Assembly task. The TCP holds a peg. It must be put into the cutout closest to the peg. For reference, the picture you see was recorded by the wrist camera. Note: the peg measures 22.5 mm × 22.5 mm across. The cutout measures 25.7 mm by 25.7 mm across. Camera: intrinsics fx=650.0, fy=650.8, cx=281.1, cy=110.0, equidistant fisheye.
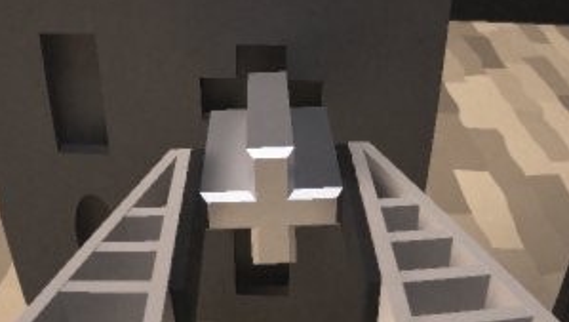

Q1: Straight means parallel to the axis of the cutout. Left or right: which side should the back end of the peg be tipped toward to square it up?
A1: Left
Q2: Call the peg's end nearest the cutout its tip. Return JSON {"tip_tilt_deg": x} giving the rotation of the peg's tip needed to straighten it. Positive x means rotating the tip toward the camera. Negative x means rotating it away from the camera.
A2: {"tip_tilt_deg": 2}
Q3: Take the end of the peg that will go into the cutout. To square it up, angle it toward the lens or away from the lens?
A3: Toward the lens
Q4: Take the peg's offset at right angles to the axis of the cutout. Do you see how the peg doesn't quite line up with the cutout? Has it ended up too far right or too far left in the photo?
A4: It's ended up too far right.
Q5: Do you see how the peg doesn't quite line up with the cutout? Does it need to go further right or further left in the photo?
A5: It needs to go further left.
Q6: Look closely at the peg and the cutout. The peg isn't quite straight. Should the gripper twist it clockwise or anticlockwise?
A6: clockwise
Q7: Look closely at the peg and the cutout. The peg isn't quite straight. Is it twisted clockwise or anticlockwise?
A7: anticlockwise
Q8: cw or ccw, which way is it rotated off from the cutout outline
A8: ccw
